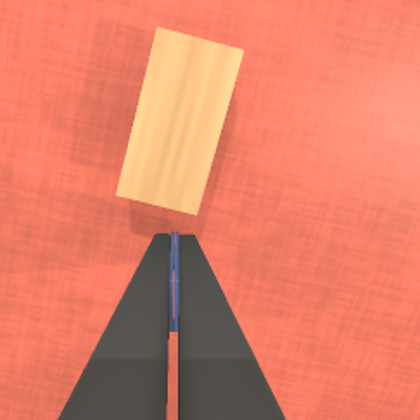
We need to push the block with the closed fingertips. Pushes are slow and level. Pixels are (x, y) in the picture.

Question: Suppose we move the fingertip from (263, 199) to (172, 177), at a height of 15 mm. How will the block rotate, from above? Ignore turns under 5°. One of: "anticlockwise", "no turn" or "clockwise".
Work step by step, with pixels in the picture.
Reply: In the picture, it goes mostly left.
The center of mass is at (177, 118).
The push's line passes below the center of mass.
Pushing left, below the center of mass, turns it clockwise.
Answer: clockwise
